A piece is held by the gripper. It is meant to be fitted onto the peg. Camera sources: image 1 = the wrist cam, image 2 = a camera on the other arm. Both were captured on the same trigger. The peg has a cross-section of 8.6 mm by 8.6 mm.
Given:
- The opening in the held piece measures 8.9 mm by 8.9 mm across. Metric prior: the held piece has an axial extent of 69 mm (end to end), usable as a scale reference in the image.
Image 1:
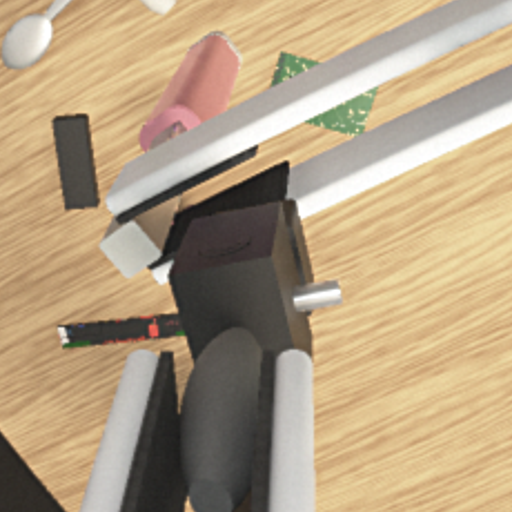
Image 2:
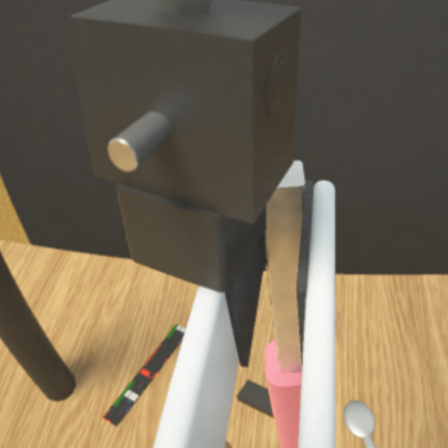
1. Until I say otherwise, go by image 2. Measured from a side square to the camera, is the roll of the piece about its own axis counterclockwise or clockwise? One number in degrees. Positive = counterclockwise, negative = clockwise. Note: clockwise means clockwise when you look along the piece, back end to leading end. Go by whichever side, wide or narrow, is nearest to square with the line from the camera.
-32
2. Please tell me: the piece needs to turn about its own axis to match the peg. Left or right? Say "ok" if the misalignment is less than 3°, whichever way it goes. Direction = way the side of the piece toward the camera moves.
right
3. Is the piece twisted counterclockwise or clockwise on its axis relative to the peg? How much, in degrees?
clockwise, 23°
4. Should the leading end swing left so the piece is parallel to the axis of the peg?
no
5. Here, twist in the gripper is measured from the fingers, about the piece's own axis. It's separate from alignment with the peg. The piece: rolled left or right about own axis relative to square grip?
right
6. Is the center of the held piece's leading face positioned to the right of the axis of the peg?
no
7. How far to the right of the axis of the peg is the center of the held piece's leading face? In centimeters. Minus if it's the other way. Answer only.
-1.5
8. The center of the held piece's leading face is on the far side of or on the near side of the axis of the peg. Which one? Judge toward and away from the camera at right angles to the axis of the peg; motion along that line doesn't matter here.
near side
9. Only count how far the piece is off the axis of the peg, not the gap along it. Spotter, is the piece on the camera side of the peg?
Yes
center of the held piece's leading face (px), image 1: [260, 248]
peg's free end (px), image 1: [130, 250]
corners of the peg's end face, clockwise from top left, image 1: [96, 244], [132, 219], [163, 255], [127, 279]
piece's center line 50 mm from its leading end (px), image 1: [229, 403]
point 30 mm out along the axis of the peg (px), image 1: [93, 339]
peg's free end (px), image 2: [280, 174]
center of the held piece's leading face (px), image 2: [200, 244]
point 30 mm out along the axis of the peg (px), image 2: [272, 14]
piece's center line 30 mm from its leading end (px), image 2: [185, 54]
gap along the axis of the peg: 0.1 cm
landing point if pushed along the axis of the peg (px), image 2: [201, 248]
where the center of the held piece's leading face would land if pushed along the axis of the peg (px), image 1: [260, 246]
